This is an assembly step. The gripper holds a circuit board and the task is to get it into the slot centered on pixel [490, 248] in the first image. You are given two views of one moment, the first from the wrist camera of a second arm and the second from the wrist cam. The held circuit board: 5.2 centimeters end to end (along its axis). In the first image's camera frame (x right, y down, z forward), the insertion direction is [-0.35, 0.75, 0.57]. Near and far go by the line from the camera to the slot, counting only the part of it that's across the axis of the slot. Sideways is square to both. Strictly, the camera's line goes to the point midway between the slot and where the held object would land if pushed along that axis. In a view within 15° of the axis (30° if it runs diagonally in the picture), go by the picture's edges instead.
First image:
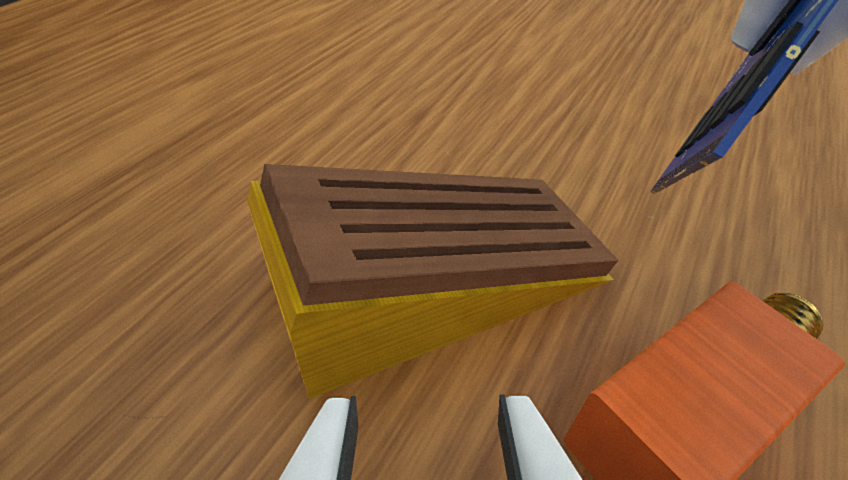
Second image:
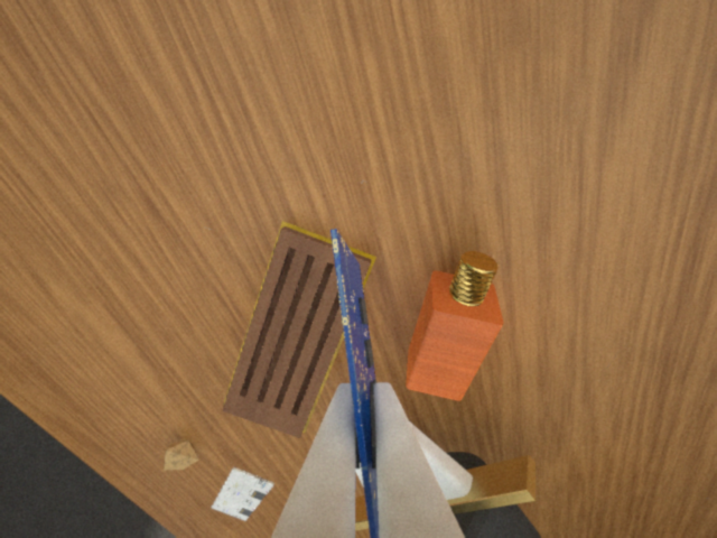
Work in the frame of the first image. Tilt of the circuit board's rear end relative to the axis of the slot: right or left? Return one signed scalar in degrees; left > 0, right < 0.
0
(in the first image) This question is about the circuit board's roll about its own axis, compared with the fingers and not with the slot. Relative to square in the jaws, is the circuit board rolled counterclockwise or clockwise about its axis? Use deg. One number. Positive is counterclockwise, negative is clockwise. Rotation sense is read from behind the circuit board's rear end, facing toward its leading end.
+7
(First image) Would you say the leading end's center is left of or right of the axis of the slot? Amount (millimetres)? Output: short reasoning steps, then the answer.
Leading end at (673, 180), slot at (490, 248)
Gap along the axis ≈ 40.5 mm
Pushed straight in, it lands at (582, 297)
Its miss has a component of 102.9 px right
Scale that way ≈ 3.62 px/mm
Offset = 102.9 / 3.62 = 28.4 mm
=> Right, 28.4 mm
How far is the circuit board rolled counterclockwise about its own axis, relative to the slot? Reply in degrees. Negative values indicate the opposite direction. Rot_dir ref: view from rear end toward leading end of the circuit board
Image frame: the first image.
+31
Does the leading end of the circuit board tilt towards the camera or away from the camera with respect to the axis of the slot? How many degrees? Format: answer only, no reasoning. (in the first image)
Towards, 25°
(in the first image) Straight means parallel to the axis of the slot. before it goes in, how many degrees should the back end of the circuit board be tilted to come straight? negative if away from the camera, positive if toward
+25°
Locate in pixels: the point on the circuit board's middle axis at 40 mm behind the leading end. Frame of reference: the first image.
(785, 26)
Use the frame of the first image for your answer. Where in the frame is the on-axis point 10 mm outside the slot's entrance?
(506, 221)
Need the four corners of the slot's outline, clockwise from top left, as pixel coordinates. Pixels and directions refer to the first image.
(353, 249), (585, 240), (592, 247), (358, 259)
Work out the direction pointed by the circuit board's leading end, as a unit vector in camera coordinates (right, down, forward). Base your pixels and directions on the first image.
[-0.52, 0.83, 0.18]
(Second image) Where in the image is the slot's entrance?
(320, 346)
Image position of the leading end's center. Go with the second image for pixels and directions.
(373, 371)
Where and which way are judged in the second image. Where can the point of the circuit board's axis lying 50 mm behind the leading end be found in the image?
(356, 395)
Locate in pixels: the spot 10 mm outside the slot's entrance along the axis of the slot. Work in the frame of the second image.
(316, 356)
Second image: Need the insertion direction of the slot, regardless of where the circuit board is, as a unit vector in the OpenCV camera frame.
[0.04, -0.25, 0.97]
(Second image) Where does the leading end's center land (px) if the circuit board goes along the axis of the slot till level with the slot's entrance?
(373, 327)
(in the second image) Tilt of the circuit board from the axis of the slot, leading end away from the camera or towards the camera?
Away
